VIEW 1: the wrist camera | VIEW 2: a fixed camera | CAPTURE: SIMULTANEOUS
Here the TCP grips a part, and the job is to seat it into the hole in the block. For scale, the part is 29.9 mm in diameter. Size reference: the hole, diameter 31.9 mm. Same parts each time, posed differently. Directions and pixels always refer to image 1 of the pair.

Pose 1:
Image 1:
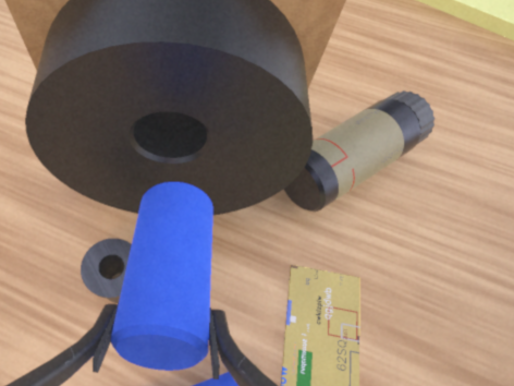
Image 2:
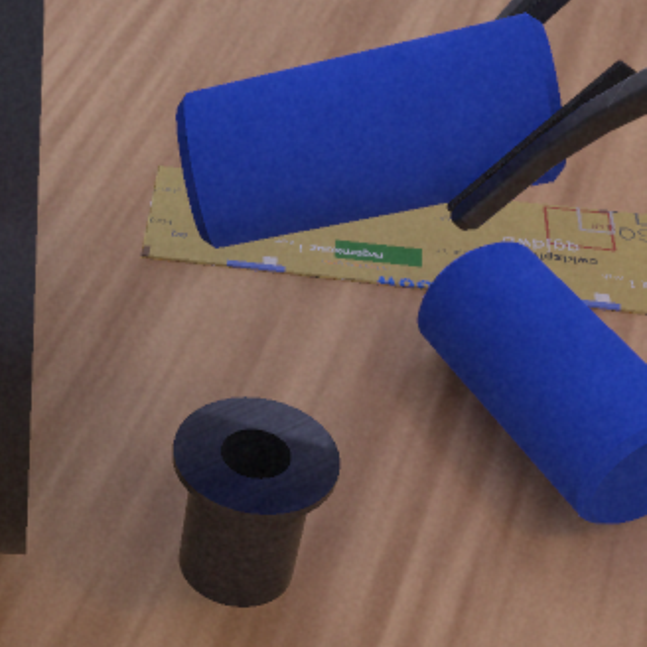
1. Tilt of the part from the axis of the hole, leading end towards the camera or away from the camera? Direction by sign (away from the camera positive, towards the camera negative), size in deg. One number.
17.9

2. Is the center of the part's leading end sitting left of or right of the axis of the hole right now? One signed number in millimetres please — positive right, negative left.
4.8

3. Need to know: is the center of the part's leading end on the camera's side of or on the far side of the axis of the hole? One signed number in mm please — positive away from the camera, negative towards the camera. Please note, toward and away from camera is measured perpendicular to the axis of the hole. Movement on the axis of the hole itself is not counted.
5.6

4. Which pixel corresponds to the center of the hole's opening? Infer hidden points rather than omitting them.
(169, 140)

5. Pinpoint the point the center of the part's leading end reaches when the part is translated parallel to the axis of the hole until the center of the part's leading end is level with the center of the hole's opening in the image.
(180, 148)

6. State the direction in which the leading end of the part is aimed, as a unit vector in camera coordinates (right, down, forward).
[0.09, -0.75, 0.66]

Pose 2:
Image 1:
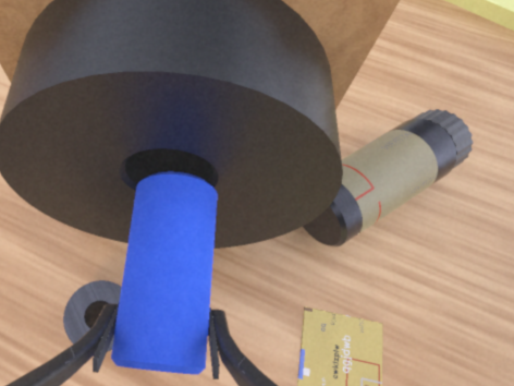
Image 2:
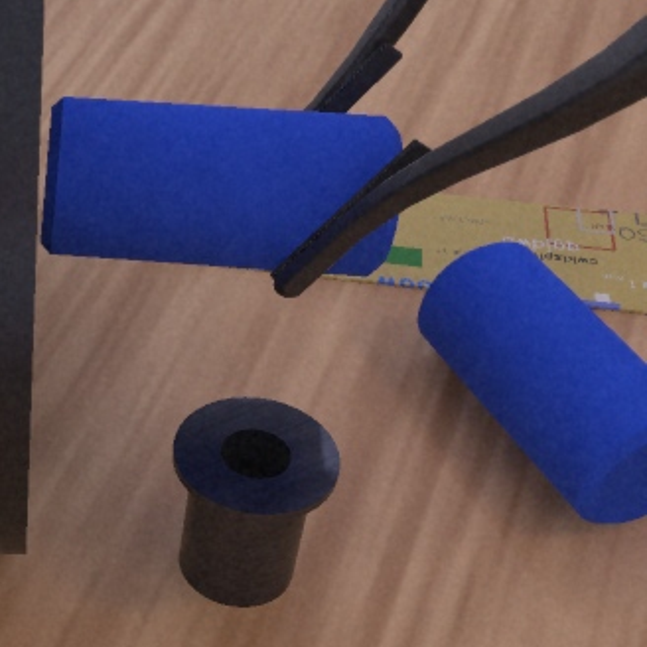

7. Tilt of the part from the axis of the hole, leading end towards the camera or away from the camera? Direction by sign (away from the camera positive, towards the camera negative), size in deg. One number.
-2.4

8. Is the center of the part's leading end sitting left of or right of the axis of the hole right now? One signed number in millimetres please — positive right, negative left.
3.5

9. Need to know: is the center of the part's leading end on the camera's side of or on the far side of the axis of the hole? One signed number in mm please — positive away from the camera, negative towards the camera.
5.6

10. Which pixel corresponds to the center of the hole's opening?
(168, 177)

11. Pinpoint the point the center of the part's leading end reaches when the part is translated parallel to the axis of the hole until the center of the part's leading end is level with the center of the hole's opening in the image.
(177, 185)

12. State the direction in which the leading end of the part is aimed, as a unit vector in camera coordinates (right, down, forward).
[0.10, -0.94, 0.34]

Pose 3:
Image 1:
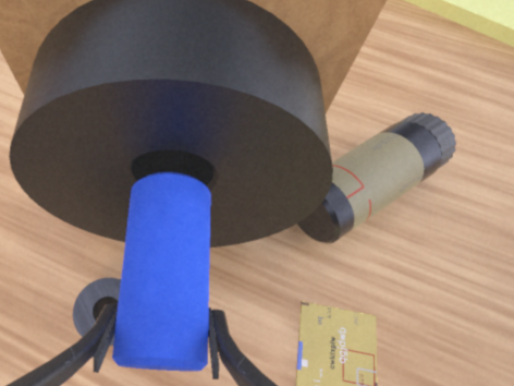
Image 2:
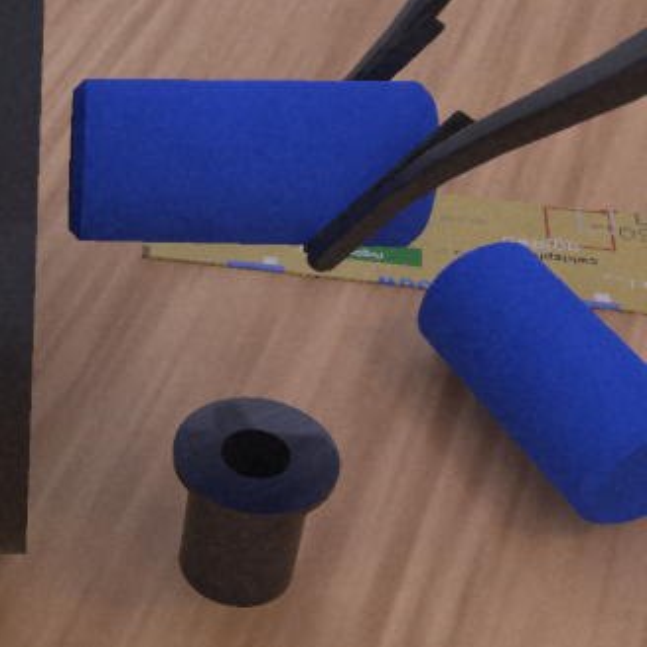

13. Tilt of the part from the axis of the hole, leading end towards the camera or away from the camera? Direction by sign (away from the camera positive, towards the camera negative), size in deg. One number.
0.0

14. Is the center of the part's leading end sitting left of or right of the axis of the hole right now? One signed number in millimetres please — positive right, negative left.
0.0

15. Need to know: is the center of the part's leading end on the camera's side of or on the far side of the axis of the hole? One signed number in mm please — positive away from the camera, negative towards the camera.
0.0

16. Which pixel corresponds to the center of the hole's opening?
(172, 177)

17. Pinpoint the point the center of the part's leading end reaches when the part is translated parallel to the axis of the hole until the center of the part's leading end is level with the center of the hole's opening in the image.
(172, 177)

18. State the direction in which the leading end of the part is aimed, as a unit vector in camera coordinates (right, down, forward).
[0.05, -0.92, 0.40]
